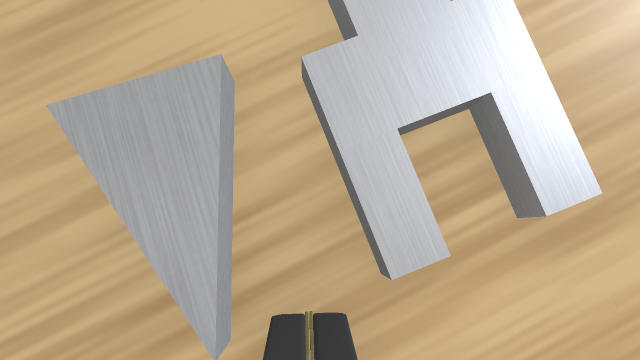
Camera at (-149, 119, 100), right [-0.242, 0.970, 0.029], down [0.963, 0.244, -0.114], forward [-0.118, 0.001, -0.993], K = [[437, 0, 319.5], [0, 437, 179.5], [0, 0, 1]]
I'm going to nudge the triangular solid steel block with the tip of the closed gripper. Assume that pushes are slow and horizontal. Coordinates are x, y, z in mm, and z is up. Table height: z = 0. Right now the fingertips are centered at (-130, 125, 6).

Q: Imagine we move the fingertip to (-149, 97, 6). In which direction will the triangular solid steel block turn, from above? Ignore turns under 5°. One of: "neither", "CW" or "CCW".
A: CW

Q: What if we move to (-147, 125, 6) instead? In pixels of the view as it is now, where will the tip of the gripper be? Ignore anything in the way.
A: (329, 241)
